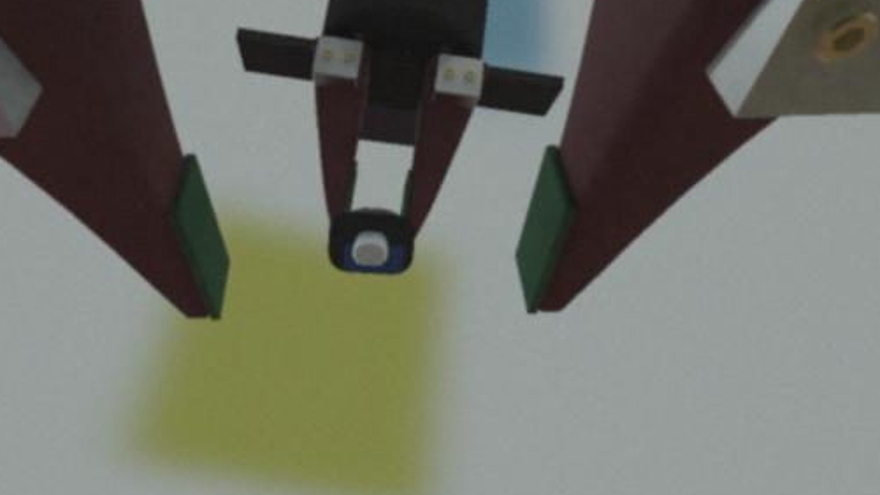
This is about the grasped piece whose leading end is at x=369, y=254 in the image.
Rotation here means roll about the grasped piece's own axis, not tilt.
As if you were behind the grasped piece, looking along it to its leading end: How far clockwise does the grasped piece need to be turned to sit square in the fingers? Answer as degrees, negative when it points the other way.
-6

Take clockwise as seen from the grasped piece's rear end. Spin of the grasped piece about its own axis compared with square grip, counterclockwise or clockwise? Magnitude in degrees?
6° clockwise
